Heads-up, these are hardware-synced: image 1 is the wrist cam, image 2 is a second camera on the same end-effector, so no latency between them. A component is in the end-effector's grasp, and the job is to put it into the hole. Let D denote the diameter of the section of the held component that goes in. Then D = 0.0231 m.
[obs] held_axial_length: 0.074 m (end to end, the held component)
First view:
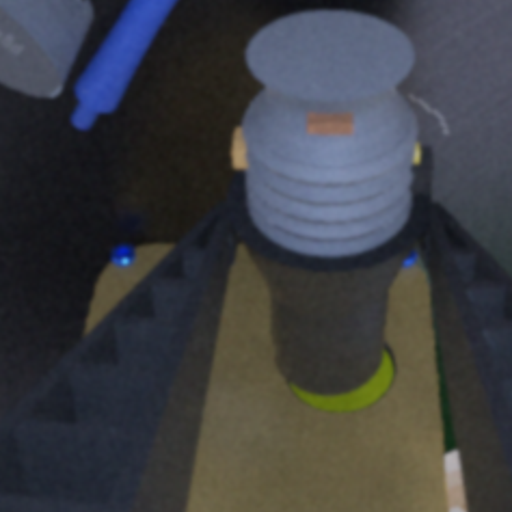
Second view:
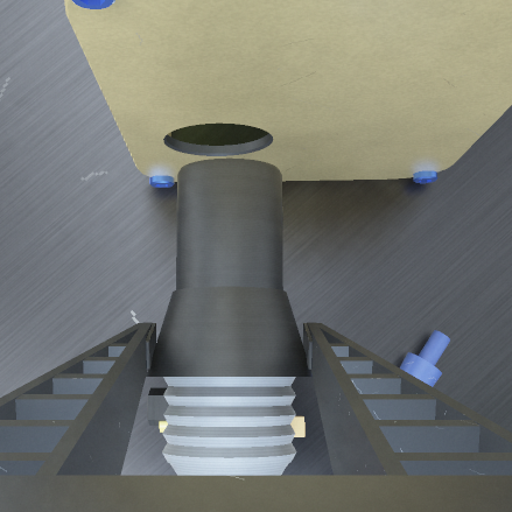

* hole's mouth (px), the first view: [339, 366]
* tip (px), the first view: [328, 353]
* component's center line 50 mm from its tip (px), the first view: [329, 173]
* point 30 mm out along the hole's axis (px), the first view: [339, 275]
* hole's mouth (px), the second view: [218, 140]
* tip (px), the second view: [229, 171]
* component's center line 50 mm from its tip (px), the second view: [229, 401]
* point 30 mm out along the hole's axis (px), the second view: [220, 273]
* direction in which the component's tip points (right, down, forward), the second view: [0.00, -0.99, 0.13]
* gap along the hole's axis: 0.78 cm
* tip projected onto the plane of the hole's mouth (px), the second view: [229, 137]
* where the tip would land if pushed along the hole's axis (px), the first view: [328, 374]

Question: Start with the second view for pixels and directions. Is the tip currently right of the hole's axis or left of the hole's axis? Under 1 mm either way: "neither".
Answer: right

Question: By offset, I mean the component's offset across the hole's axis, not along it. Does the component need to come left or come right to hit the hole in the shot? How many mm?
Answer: Left, 2.4 mm

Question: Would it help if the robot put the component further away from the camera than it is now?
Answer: Yes

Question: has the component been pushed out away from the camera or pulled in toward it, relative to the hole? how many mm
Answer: pulled in toward the camera, 2.3 mm

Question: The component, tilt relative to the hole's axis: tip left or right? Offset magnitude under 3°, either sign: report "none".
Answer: none

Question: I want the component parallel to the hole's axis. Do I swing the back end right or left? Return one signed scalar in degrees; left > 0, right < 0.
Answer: -1.0

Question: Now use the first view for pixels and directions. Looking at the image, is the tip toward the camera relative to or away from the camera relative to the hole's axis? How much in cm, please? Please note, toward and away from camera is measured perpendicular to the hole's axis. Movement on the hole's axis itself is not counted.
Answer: toward, 0.22 cm

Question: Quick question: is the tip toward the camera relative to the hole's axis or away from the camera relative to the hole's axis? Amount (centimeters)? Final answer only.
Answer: toward, 0.22 cm
